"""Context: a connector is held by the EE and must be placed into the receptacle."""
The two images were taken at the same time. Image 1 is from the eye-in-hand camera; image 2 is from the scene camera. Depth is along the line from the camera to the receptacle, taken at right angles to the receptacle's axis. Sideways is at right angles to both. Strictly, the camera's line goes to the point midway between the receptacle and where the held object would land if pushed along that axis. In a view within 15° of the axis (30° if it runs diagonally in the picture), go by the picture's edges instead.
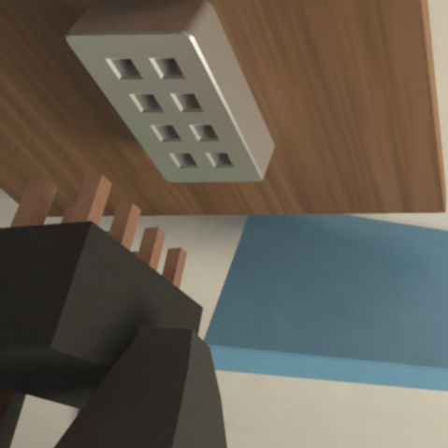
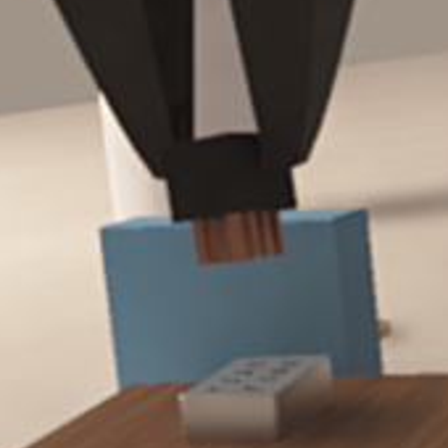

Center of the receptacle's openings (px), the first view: (176, 118)
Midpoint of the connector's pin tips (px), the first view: (118, 221)
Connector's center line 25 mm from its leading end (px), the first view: (74, 370)
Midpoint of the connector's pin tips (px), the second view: (243, 259)
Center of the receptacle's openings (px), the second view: (255, 375)
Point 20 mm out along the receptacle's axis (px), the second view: (246, 288)
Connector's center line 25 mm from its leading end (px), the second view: (226, 148)
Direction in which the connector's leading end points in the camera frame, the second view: [0.15, 0.99, 0.03]
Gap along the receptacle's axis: 26 mm
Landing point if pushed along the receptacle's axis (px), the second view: (256, 375)
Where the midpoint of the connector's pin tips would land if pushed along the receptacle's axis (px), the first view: (176, 118)

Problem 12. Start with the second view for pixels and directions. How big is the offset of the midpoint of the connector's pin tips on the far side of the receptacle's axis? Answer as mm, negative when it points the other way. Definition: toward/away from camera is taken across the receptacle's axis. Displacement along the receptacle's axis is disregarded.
0

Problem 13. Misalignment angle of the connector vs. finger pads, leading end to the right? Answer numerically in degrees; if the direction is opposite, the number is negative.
+6

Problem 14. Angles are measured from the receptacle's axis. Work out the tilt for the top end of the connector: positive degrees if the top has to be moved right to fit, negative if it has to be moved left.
+2°

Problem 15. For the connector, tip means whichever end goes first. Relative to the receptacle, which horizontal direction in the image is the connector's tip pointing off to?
Right

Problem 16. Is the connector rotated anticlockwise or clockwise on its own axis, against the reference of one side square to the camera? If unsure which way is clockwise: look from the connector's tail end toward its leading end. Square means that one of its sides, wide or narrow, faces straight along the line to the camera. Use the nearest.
Clockwise

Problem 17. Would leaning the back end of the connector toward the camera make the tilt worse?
No

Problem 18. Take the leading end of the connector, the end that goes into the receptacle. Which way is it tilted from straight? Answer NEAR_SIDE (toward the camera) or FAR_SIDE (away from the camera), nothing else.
NEAR_SIDE

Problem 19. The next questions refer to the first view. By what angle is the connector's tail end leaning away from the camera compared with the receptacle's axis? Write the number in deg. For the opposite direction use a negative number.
+3

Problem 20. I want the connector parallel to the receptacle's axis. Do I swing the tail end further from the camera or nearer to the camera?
Nearer
